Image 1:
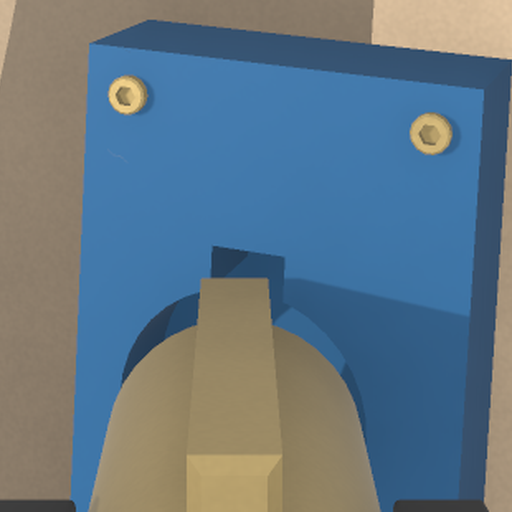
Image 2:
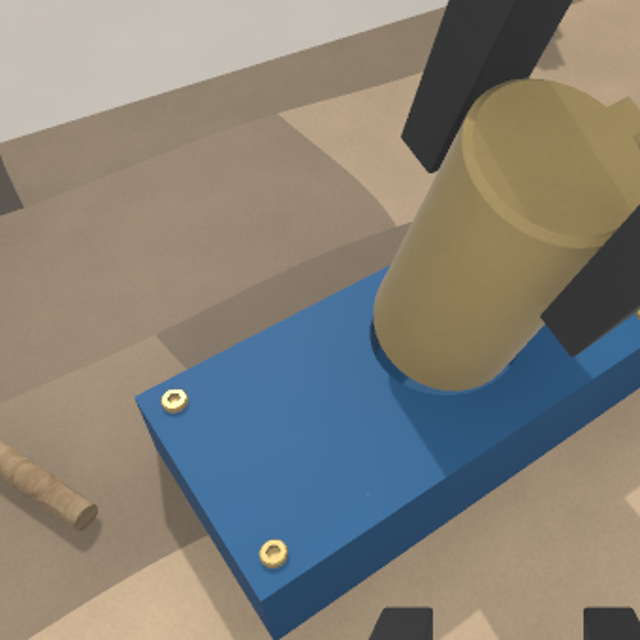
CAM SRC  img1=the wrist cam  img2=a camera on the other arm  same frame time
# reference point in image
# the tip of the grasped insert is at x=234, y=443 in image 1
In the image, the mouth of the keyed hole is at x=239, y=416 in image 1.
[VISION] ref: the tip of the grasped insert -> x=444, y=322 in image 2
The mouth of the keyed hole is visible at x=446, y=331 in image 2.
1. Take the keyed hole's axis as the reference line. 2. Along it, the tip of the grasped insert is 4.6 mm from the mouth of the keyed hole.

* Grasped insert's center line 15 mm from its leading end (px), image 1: x=234, y=493
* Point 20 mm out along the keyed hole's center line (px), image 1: x=179, y=488
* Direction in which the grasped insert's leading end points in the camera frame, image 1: [0.00, 0.00, 1.00]
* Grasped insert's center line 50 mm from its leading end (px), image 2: x=538, y=188
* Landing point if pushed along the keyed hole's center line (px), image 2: x=444, y=337
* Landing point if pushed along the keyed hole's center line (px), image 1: x=247, y=428
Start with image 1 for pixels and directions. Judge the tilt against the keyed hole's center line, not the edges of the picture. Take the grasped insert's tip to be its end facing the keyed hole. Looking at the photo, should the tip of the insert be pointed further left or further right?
It should be pointed further right.
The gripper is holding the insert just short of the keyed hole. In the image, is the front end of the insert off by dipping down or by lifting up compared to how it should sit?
down
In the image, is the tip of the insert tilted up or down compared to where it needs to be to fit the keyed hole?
down
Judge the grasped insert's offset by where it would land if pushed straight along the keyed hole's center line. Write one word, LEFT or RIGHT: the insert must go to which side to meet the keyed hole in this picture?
LEFT
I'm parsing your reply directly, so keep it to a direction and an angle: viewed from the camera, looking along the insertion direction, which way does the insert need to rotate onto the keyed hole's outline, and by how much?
clockwise 4°
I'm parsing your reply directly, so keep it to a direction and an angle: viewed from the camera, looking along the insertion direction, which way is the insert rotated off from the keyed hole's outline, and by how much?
counterclockwise 4°
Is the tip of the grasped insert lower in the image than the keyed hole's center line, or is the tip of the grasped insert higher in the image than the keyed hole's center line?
Lower
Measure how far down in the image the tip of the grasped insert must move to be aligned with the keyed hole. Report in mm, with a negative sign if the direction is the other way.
-1.2
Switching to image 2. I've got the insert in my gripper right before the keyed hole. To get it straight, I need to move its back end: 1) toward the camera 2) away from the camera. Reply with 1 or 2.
2
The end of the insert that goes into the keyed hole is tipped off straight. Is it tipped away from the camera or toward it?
away
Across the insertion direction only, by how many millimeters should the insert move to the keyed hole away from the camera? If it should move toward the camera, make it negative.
+1.5 mm
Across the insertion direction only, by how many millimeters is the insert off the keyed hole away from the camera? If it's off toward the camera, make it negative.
-1.5 mm
